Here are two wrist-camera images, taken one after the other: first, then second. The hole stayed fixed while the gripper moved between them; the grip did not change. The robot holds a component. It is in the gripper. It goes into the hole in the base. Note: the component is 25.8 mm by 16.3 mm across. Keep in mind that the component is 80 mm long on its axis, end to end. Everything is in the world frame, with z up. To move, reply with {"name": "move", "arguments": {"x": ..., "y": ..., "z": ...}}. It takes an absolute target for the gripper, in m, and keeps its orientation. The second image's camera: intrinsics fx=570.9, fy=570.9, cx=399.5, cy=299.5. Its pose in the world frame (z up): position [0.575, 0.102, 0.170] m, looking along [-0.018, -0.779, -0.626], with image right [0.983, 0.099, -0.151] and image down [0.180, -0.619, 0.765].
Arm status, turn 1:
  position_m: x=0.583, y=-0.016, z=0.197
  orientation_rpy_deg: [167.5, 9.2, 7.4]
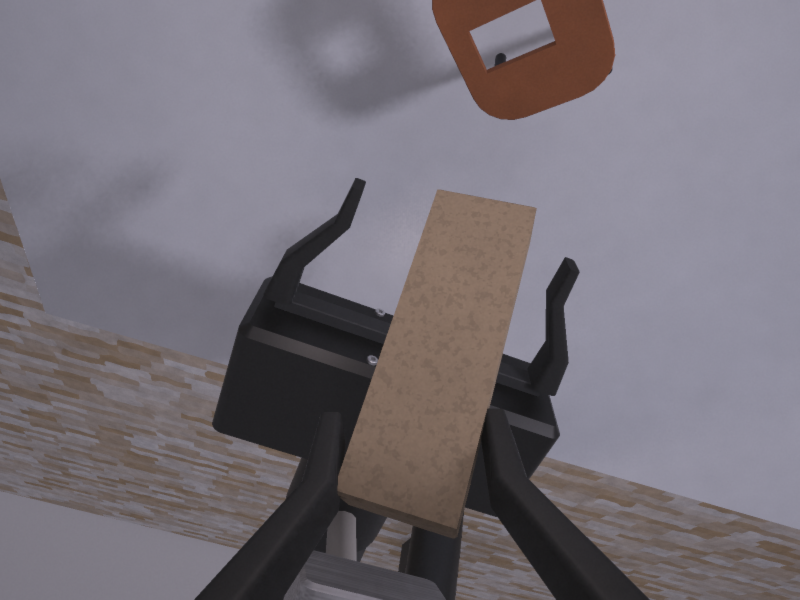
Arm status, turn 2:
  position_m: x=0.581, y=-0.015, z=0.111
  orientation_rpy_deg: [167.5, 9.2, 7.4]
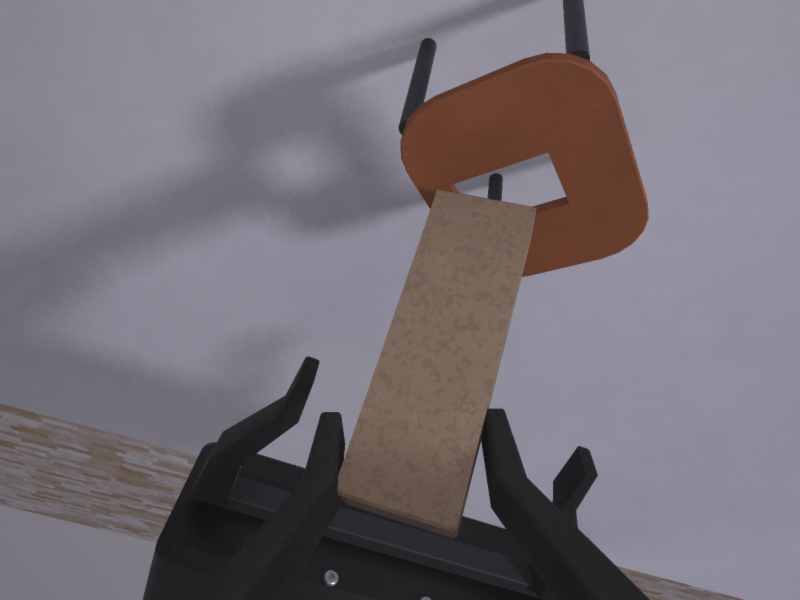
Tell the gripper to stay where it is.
{"name": "move", "arguments": {"x": 0.581, "y": -0.015, "z": 0.111}}

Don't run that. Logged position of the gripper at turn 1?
x=0.583, y=-0.016, z=0.197
